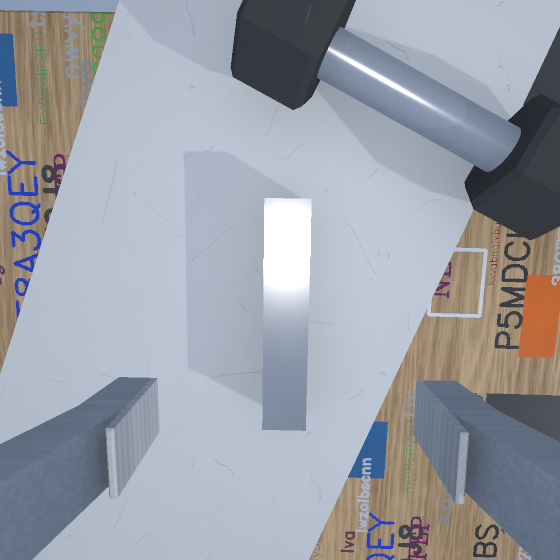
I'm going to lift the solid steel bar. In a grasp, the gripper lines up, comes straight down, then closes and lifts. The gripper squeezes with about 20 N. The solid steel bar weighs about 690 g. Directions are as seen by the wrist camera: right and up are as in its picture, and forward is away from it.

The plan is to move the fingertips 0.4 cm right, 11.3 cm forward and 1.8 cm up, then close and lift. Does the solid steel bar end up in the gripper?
Yes

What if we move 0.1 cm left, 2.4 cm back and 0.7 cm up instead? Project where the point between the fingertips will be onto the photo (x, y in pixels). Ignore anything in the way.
[282, 410]

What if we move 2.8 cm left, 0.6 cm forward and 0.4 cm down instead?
[190, 413]
